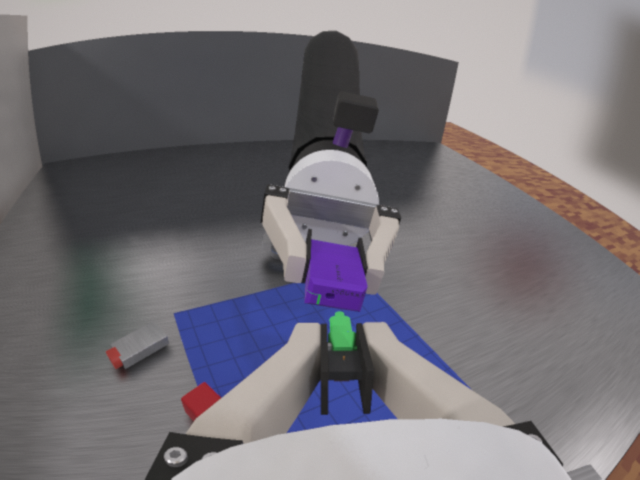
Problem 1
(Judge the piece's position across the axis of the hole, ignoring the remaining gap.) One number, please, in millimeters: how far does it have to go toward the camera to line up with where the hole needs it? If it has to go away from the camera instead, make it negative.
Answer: +2.0 mm
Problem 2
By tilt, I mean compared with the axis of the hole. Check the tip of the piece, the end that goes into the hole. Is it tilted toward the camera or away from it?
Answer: Away from it
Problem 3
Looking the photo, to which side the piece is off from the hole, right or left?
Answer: Right
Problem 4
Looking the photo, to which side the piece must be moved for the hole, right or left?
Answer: Left
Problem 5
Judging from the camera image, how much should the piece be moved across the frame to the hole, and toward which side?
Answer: 3.7 mm toward the left
